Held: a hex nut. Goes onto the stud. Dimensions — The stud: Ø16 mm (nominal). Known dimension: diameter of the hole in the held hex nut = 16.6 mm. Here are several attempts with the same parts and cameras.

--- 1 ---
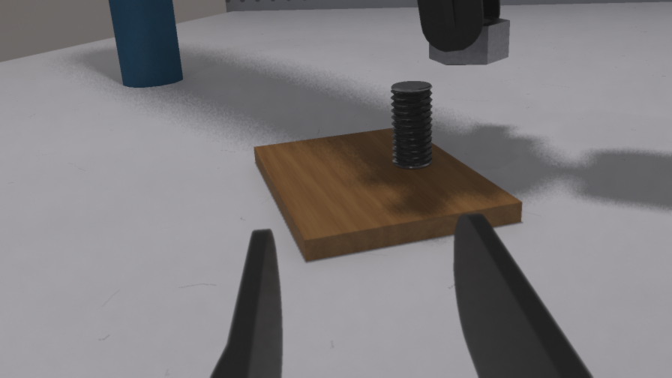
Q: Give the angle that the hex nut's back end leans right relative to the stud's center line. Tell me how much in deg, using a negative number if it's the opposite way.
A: 0
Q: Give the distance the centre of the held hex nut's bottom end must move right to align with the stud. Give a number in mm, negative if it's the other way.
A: -21
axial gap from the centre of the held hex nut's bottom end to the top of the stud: 8 mm

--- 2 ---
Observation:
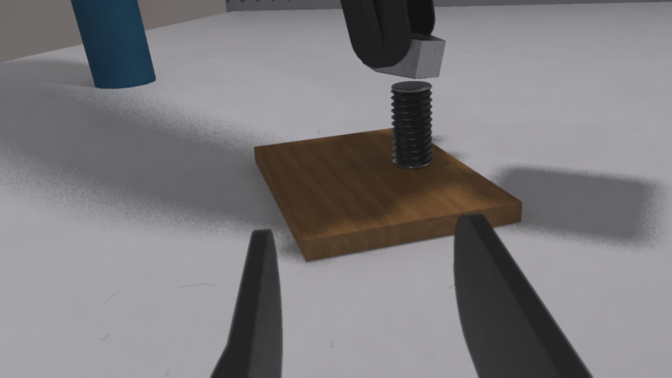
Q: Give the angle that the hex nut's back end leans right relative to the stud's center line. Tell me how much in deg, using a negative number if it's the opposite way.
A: +11
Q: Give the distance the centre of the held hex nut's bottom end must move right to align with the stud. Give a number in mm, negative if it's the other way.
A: +4
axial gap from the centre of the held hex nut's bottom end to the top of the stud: 5 mm

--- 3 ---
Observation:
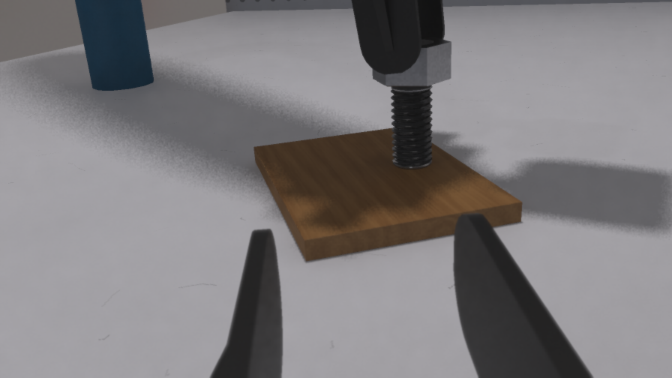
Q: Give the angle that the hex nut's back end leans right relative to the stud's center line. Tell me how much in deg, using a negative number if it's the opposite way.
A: 0
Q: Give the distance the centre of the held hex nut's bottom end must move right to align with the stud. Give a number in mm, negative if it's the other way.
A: 0
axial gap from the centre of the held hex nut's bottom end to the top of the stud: 2 mm

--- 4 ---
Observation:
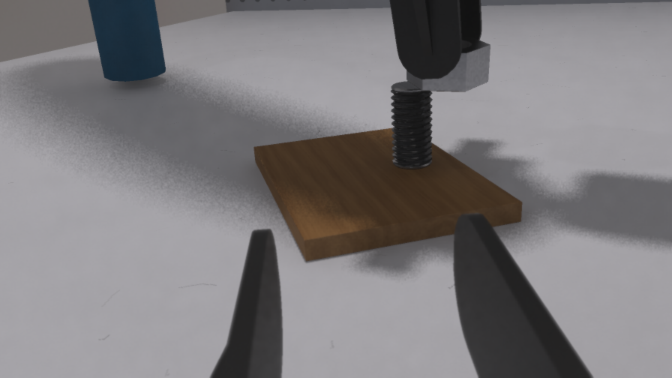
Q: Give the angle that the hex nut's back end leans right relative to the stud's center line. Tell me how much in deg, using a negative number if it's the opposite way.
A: +1
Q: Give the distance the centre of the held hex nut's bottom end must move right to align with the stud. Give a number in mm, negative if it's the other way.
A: -13
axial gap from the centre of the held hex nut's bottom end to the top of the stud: 2 mm

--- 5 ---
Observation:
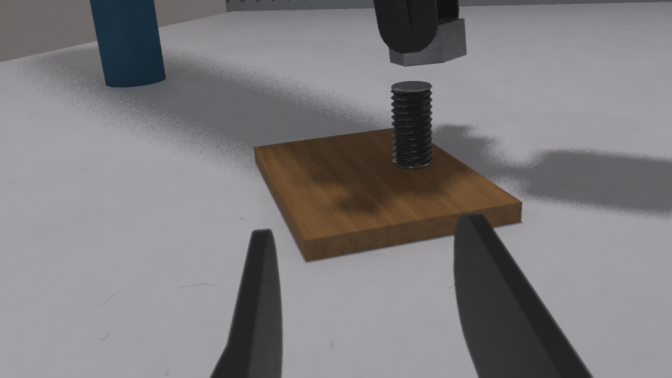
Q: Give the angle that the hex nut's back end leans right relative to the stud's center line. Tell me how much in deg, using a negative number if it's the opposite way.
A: -5
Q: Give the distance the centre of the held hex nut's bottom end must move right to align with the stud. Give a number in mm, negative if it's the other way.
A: -6
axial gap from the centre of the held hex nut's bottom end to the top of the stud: 8 mm

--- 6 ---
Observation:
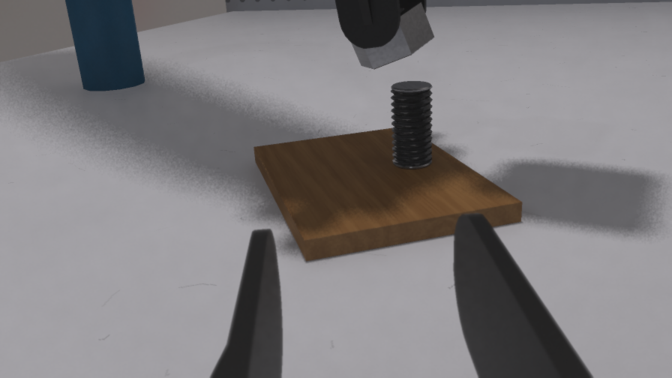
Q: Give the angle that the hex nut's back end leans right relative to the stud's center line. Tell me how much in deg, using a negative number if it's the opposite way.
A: -21
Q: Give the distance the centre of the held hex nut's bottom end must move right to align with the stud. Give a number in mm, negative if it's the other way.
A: +5
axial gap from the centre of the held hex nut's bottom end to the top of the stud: 12 mm

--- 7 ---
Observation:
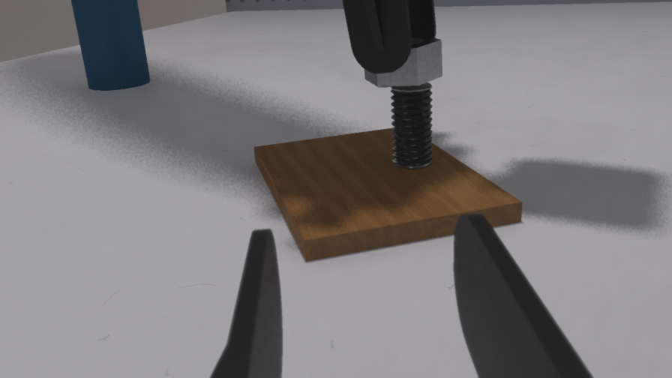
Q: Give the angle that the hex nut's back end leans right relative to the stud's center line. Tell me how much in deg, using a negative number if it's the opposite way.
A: -2
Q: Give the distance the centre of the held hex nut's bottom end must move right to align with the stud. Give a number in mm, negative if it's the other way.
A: +3
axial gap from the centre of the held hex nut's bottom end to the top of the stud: 2 mm

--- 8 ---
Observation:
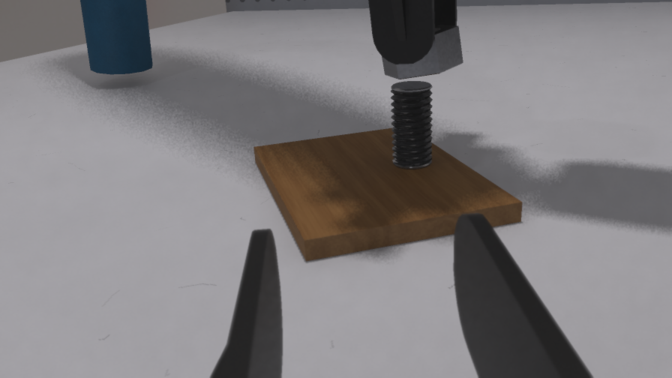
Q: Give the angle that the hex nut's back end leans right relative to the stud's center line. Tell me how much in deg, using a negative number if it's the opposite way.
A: -8
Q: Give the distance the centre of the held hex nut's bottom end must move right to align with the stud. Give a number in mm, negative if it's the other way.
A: -5
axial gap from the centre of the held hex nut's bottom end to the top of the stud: 6 mm
